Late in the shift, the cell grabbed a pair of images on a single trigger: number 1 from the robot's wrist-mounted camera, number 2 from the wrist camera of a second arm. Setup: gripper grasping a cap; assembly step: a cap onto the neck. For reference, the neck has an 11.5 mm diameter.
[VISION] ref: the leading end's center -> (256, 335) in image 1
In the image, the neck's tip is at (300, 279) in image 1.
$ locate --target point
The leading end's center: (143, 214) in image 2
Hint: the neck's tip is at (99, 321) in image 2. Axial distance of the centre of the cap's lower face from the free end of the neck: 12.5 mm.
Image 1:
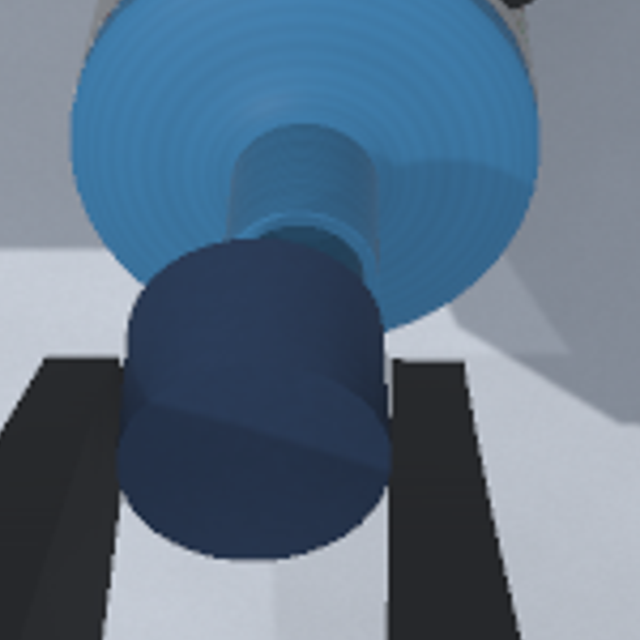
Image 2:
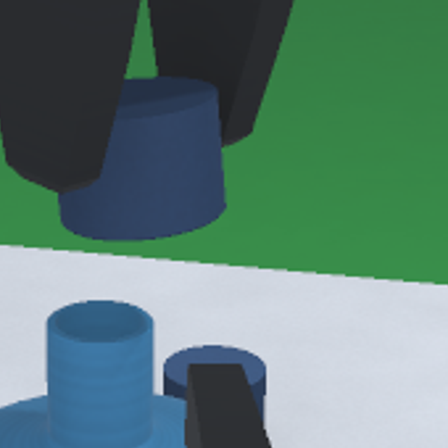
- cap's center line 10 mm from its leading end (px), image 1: (255, 439)
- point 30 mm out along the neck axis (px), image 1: (286, 557)
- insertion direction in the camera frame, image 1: [-0.04, -0.51, 0.86]
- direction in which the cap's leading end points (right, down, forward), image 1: [-0.08, -0.59, 0.80]
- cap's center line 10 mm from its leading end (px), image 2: (134, 120)
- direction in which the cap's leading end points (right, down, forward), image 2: [0.09, 0.95, 0.31]
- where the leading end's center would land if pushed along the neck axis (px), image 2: (143, 325)
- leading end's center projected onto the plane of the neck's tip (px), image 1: (264, 233)
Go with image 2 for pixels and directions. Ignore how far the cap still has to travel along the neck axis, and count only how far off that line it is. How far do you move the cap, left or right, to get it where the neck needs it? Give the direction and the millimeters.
4.6 mm left
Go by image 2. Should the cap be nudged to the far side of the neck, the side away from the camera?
Yes
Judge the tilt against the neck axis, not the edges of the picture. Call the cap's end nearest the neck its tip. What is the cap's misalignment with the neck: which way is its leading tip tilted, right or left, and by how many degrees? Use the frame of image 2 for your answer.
Right, 5 degrees
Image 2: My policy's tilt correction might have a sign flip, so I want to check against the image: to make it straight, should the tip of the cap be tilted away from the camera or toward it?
The tip should be tilted away from the camera.
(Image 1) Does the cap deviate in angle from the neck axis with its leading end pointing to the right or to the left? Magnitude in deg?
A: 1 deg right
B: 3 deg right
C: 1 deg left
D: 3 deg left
D
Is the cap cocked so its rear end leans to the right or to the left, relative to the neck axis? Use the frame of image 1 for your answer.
right
